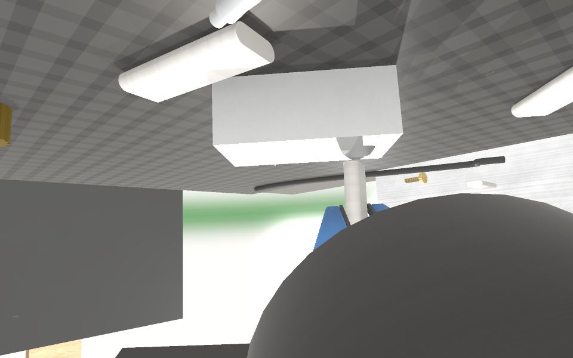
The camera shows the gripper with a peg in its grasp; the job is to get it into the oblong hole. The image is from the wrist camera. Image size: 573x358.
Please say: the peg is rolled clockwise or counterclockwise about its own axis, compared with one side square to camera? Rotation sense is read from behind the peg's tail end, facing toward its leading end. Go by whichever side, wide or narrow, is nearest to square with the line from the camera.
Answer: counterclockwise
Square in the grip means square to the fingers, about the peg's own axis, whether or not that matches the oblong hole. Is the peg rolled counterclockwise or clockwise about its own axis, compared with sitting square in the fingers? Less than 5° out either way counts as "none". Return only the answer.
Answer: counterclockwise
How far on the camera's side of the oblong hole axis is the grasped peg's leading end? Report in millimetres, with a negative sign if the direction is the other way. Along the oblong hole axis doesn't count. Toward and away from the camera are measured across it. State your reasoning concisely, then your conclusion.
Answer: Leading end at (354, 164), oblong hole at (361, 151)
Gap along the axis ≈ 3.0 mm
Pushed straight in, it lands at (353, 158)
Its miss has a component of 6.2 px away from the camera
Scale that way ≈ 0.48 px/mm
Offset = 6.2 / 0.48 = 12.9 mm
So: -12.9
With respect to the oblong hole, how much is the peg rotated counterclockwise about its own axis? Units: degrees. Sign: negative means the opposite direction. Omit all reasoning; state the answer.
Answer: 21
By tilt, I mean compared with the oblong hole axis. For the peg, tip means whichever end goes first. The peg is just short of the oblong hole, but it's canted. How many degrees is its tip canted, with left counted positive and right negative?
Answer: -2°
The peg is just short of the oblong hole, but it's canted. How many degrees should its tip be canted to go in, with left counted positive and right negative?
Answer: +2°
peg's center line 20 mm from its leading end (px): (356, 208)
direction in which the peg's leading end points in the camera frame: [-0.02, -0.99, 0.16]
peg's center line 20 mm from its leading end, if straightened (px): (357, 208)
